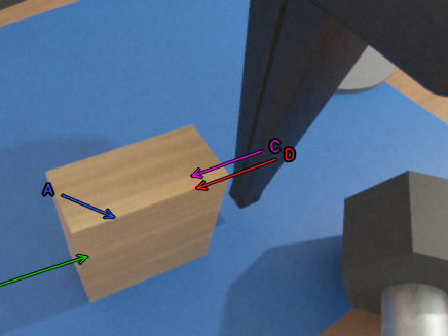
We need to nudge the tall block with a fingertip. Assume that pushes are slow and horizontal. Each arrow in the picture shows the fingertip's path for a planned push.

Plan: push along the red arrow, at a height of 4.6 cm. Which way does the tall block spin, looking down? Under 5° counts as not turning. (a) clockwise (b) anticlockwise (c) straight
c
